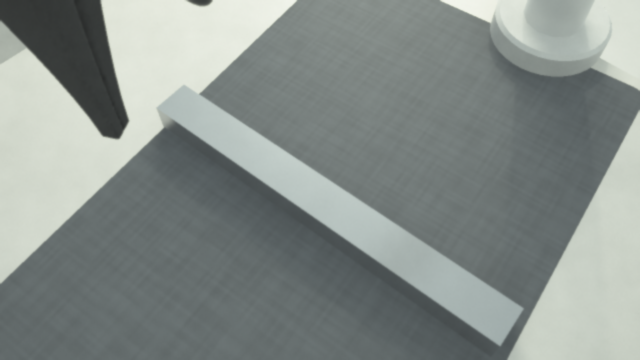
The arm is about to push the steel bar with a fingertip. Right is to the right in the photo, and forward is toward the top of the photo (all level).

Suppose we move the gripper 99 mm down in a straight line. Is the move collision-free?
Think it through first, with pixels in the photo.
Path of the gripper's tip: (116, 129) to (162, 222)
Height above the table: 109 mm to 10 mm
Nothing is in the way.
Answer: Yes.
